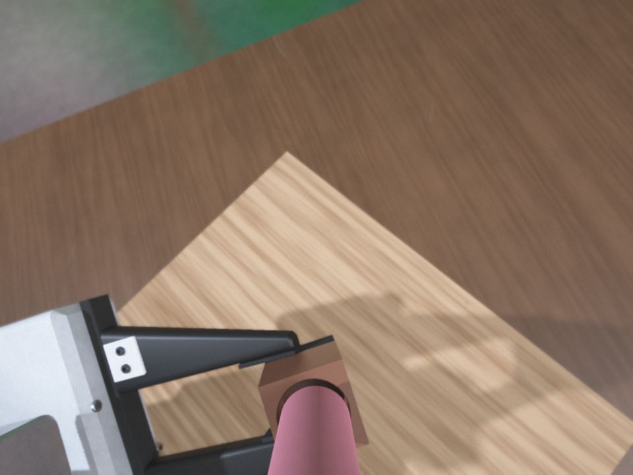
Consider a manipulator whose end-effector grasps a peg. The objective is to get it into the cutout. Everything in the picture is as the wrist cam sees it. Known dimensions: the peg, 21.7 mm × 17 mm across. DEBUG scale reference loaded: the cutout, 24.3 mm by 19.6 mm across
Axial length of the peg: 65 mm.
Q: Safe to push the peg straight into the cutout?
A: Not yet. Swing the peg's back end 2.9° right, pivoting on its tip. Turn it 3.8° clockwise, as seen from its back end. Shift the peg 2.3 mm farther from the camera. Then slide it straight in.
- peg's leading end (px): (315, 421)
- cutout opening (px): (313, 415)
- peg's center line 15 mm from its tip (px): (314, 444)
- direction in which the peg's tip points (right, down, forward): [0.01, 0.01, 1.00]
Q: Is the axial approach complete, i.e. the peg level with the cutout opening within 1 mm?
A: no
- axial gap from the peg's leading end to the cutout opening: 10.1 mm
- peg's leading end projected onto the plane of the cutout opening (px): (314, 408)
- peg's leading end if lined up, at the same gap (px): (315, 428)
